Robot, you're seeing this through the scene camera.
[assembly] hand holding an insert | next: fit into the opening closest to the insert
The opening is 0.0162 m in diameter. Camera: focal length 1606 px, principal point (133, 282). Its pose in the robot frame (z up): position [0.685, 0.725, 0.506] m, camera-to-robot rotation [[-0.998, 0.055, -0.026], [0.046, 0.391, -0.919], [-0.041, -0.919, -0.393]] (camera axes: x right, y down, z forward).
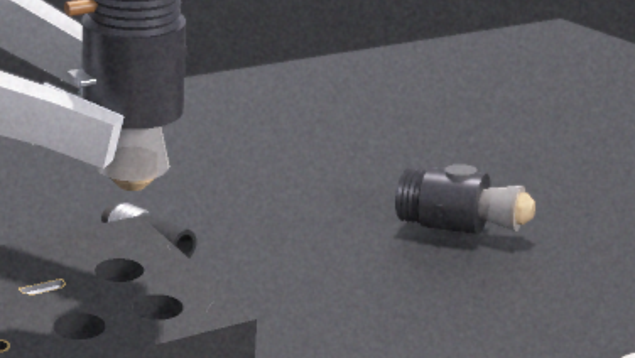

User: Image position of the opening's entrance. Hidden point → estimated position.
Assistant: (119, 270)
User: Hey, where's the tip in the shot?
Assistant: (132, 185)
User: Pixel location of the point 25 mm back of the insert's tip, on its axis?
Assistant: (132, 112)
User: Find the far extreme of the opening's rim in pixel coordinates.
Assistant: (119, 258)
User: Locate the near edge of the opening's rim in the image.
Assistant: (119, 281)
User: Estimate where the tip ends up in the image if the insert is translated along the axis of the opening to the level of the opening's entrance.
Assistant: (131, 272)
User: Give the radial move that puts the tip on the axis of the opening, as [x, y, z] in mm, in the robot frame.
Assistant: [3.8, -2.0, 0.4]
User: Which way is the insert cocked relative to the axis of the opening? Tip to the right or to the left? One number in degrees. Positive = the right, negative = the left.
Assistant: 0
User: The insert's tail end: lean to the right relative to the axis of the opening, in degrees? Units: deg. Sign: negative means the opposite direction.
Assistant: 0
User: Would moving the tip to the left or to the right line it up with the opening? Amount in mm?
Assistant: Left, 4 mm
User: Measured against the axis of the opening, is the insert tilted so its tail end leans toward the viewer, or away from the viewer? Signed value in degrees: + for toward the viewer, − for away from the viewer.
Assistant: 0
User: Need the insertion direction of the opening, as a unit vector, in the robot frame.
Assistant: [0.05, -0.10, -0.99]
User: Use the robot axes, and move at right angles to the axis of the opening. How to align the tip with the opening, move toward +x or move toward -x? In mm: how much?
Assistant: +x, 4 mm
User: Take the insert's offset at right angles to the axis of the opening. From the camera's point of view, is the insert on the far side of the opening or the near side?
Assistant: The near side
